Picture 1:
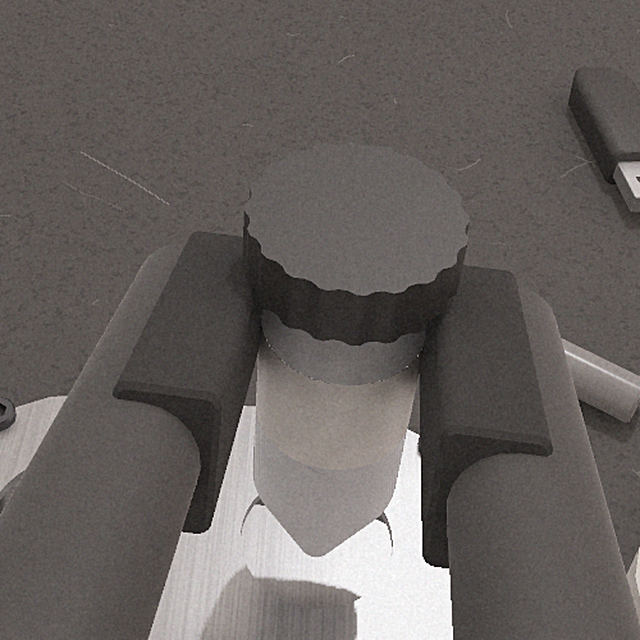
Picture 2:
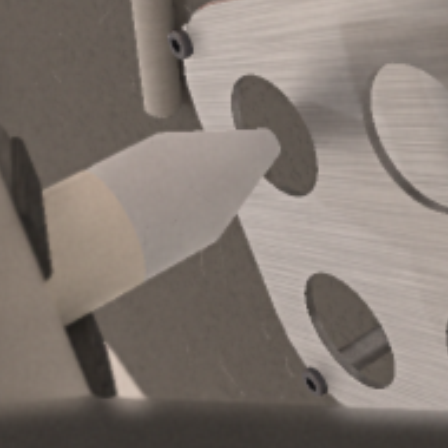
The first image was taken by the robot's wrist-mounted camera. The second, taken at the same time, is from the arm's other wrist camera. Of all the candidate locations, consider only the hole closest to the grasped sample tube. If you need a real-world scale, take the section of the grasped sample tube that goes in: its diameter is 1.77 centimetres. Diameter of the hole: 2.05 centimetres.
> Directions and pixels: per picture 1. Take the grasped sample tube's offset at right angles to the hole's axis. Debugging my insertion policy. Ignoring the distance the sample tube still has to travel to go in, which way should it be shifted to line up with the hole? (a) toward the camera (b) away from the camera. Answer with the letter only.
b
